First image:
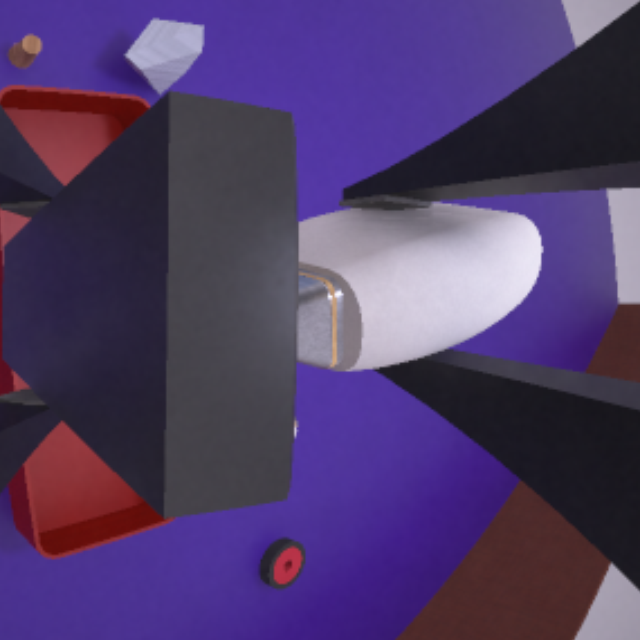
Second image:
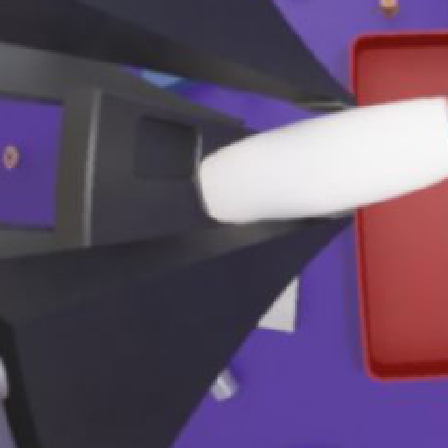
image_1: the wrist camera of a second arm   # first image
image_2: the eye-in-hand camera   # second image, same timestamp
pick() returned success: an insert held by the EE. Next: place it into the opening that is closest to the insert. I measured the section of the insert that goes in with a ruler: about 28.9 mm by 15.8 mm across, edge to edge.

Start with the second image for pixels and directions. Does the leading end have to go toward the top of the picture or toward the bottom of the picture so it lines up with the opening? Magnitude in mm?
up, 10 mm
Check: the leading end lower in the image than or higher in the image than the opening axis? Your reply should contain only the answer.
lower
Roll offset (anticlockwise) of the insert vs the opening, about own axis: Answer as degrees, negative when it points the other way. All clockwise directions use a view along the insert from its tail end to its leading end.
13
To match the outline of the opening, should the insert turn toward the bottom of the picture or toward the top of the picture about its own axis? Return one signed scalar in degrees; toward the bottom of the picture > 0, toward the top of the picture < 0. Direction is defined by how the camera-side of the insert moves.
-13
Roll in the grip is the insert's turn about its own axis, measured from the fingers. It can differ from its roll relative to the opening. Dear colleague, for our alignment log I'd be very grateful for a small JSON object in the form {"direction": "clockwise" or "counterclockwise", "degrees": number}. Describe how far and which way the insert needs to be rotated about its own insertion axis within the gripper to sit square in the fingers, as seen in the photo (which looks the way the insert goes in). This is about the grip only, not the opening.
{"direction": "clockwise", "degrees": 9}
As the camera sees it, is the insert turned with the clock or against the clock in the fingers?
against
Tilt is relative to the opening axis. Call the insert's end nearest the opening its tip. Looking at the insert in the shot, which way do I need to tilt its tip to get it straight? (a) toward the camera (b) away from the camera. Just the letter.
b
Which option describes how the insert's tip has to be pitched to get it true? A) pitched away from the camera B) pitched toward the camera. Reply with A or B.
A
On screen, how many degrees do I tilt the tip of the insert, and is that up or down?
15°, up
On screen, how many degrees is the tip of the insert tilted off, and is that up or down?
15°, down
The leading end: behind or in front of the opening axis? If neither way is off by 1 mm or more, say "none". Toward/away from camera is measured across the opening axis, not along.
behind
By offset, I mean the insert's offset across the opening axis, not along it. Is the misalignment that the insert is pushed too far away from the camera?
Yes
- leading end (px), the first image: (257, 315)
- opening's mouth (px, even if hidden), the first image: (184, 255)
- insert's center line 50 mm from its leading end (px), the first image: (428, 260)
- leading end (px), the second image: (216, 185)
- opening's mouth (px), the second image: (170, 150)
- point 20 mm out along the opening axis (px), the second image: (219, 152)
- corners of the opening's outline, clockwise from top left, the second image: (139, 114), (201, 128), (196, 180), (134, 176)
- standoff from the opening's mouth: 16 mm
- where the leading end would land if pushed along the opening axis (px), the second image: (176, 182)
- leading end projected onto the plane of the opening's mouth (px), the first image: (173, 315)
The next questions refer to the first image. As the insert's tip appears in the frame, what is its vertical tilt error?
Tip tilted down
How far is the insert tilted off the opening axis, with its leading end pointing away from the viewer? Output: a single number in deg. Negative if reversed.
-4
